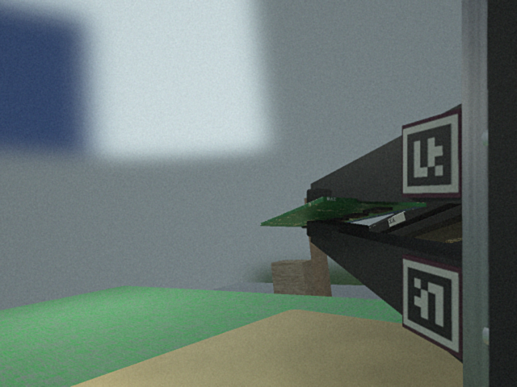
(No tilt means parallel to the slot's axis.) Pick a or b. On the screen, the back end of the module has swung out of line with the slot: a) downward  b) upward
b
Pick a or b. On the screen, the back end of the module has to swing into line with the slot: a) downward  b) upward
a
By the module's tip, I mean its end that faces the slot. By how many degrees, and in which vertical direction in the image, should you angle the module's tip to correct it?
3° up
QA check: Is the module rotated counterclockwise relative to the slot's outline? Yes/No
No
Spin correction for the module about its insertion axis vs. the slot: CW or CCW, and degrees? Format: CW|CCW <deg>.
CCW 9
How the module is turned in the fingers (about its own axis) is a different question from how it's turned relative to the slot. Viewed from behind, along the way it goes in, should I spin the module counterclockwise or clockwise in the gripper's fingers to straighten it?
clockwise
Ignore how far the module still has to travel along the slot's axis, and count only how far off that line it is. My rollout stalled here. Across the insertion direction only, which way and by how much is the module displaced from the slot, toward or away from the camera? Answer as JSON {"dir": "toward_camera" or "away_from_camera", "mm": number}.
{"dir": "away_from_camera", "mm": 7.8}
